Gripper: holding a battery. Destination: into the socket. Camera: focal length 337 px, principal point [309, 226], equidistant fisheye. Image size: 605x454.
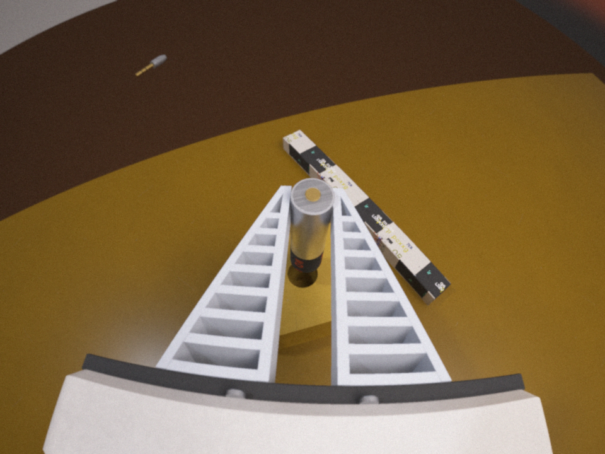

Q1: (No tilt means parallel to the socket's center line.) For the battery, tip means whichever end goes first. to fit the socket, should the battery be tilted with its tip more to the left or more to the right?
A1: right
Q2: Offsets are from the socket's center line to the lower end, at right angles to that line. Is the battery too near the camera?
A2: No
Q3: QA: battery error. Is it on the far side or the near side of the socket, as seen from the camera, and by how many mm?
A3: Far side, 2 mm
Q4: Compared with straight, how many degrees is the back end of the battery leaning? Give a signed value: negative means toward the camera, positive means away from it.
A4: -3°
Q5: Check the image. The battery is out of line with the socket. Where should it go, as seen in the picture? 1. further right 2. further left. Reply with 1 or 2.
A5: 2
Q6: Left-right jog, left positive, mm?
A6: 2 mm
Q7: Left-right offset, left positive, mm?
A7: -2 mm
